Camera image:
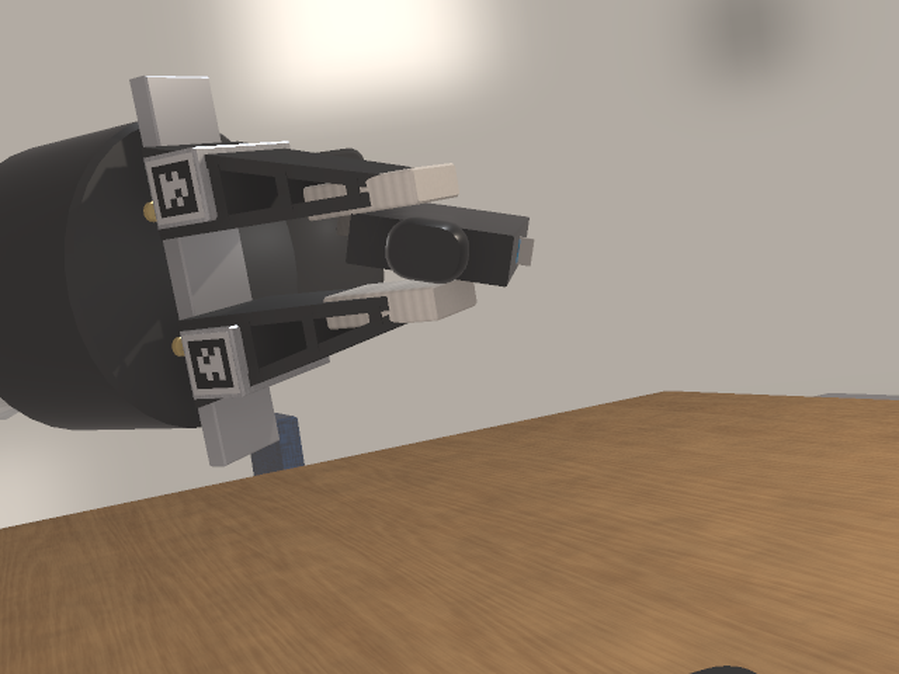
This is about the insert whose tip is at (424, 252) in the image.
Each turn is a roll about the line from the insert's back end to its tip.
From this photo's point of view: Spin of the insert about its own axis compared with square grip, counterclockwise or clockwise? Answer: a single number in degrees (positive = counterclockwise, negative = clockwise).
-17
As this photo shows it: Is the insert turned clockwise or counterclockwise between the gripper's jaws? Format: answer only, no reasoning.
clockwise
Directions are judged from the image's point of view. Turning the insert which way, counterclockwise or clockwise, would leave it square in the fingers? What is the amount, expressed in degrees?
counterclockwise, 17°
